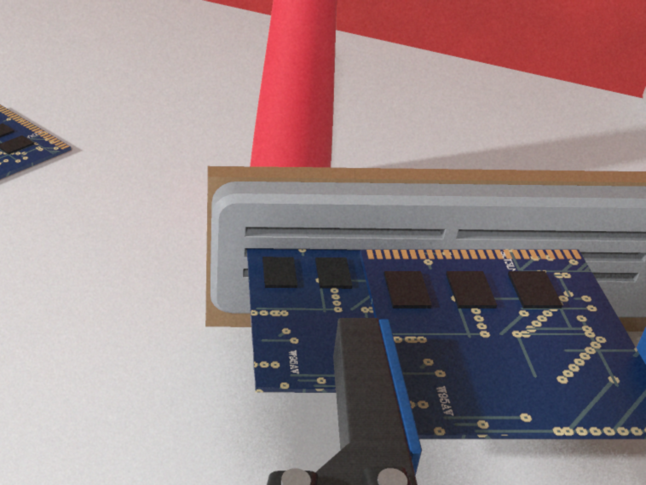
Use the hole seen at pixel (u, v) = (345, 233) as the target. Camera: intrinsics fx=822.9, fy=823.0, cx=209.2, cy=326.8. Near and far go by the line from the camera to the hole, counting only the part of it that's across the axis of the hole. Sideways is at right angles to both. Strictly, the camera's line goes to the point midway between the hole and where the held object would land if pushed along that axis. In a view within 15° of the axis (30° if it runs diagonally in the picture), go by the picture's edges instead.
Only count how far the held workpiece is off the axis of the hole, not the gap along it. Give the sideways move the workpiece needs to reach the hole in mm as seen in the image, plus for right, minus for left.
-27.2 mm

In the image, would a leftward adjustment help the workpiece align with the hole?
Yes
